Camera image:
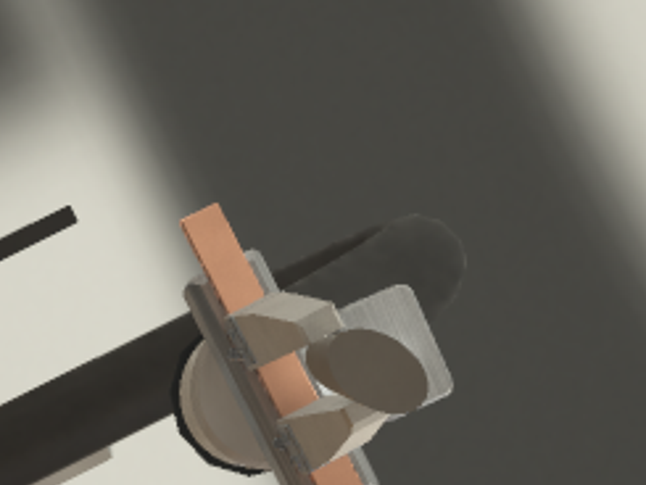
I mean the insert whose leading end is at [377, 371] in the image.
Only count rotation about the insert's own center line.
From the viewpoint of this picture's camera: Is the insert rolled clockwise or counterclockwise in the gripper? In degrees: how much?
counterclockwise, 30°

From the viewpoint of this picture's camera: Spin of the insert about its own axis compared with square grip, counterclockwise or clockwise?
counterclockwise

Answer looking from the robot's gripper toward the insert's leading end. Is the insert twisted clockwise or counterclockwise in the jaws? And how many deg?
clockwise, 30°

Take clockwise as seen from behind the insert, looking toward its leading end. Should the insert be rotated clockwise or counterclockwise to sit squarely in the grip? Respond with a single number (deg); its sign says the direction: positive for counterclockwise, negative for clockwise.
30
